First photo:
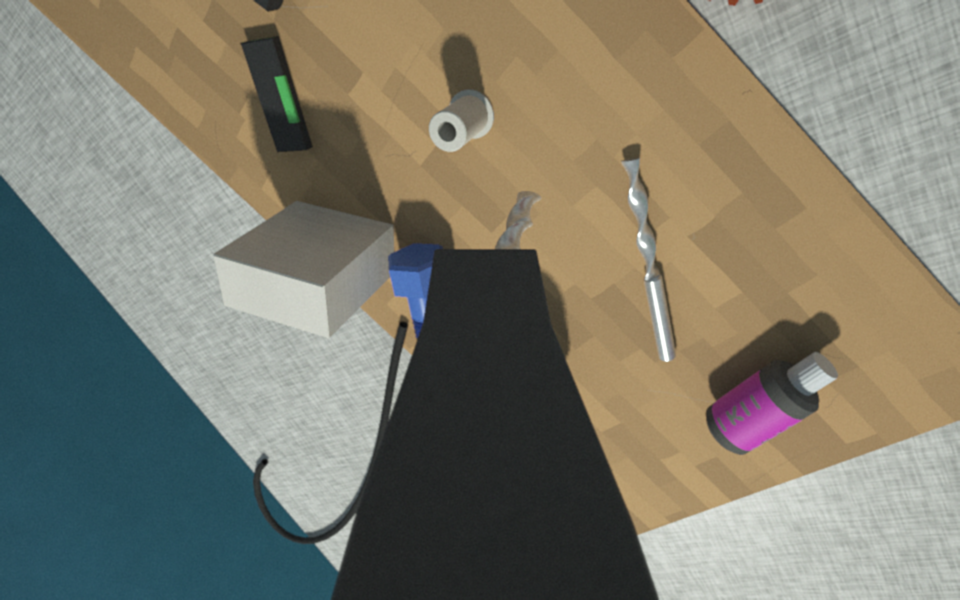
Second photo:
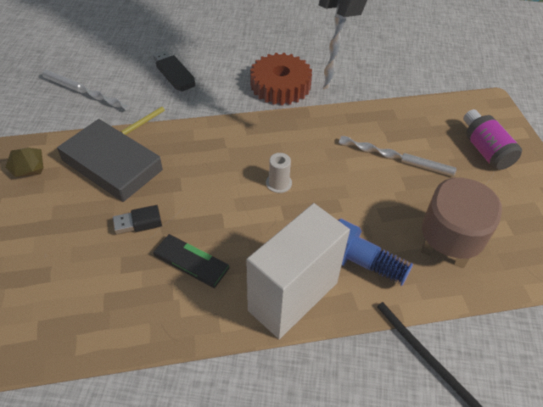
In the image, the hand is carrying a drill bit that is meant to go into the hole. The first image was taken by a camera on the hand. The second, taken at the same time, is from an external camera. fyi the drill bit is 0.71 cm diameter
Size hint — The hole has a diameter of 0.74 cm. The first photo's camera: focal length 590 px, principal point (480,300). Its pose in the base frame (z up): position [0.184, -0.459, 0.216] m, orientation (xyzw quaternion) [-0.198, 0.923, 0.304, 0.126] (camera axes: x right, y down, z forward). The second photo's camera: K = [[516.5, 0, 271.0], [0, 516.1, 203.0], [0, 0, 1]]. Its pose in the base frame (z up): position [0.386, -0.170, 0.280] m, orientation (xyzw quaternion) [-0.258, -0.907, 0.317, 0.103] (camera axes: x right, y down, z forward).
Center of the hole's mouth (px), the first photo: (447,131)
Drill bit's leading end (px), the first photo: (529,196)
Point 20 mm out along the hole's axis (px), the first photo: (423,149)
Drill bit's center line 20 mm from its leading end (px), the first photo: (518,225)
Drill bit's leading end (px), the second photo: (325,87)
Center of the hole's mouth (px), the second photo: (280,160)
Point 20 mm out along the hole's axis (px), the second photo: (281,138)
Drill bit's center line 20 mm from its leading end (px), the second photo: (331,59)
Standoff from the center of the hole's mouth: 3.83 cm
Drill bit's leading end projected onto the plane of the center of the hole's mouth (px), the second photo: (320,130)
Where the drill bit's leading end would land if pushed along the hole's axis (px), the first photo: (562,154)
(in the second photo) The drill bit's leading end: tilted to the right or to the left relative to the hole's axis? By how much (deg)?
4 deg left
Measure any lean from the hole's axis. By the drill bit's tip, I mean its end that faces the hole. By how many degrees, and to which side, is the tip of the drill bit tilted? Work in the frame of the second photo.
4° to the left
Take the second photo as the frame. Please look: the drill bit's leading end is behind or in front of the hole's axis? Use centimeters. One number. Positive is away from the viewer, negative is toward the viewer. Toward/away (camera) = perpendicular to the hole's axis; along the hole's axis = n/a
3.34
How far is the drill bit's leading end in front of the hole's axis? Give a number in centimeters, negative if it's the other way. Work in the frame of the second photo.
-3.34
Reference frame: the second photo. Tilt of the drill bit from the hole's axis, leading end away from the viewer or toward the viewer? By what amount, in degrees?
8 deg toward
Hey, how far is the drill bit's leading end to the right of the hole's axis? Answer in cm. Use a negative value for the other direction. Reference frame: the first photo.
4.23
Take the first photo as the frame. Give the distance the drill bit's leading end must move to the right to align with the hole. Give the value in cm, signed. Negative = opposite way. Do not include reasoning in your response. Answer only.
-4.23
